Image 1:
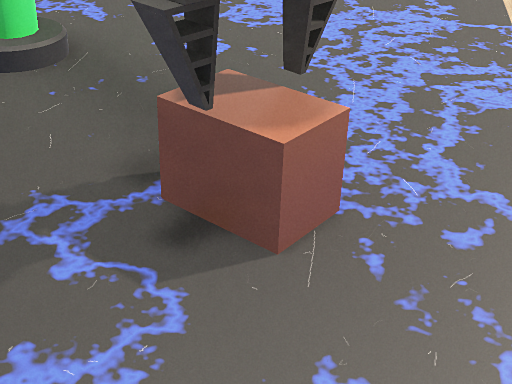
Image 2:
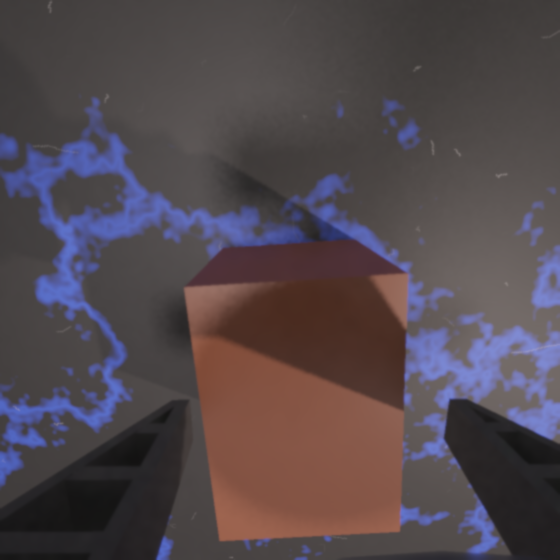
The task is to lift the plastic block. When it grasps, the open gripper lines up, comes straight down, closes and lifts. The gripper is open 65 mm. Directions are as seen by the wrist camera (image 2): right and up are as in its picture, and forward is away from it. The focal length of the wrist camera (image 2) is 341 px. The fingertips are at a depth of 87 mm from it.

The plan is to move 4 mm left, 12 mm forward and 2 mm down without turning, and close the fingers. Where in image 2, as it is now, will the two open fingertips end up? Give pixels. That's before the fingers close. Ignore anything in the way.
[189, 410] and [412, 409]

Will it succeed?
Yes.

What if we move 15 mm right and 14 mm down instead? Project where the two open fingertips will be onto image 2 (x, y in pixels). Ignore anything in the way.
[251, 476] and [505, 475]
